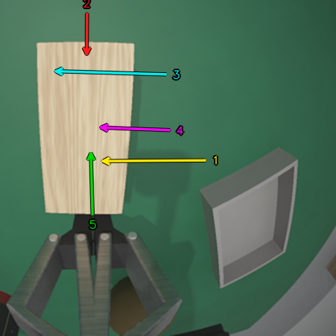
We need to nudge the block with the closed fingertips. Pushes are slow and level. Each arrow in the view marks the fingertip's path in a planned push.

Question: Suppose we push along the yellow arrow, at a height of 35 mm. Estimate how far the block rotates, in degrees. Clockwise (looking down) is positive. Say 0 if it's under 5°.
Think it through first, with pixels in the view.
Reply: The push goes from [205, 160] to [103, 161].
In the view, it goes mostly left.
The center of mass is at [85, 126]. Projected to the push's height, it's at [84, 135].
The push's line passes below the center of mass.
Pushing left, below the center of mass, turns it clockwise.
Answer: 12
